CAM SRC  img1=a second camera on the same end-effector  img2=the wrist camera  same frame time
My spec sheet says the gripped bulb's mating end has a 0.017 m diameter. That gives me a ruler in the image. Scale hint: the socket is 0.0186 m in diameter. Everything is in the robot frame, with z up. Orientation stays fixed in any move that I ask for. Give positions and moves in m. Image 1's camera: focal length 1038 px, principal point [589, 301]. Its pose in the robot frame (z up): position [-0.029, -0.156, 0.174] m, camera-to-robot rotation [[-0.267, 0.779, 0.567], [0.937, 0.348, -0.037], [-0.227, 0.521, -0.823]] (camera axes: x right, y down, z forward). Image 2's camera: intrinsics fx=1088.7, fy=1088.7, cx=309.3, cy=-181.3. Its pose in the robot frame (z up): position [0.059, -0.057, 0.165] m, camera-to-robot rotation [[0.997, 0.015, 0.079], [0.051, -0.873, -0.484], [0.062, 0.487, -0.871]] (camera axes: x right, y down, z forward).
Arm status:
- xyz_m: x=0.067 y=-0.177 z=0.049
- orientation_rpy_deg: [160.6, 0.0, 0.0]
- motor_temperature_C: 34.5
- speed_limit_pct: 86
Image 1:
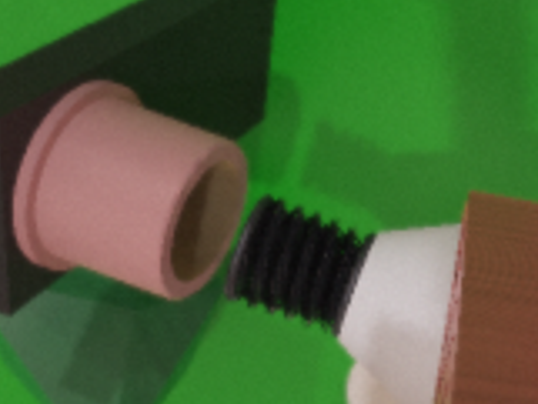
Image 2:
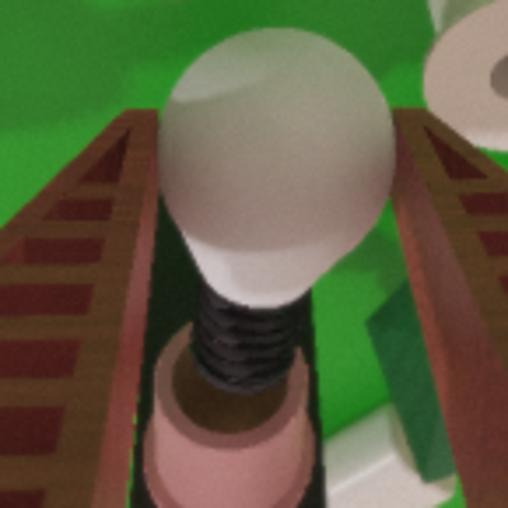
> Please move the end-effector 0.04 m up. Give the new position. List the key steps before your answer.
Now at x=0.067 y=-0.177 z=0.049
Move by x=0.000 y=0.000 z=0.040
x: 0.067 + 0.000 = 0.067
y: -0.177 + 0.000 = -0.177
z: 0.049 + 0.040 = 0.089
=> x=0.067 y=-0.177 z=0.089
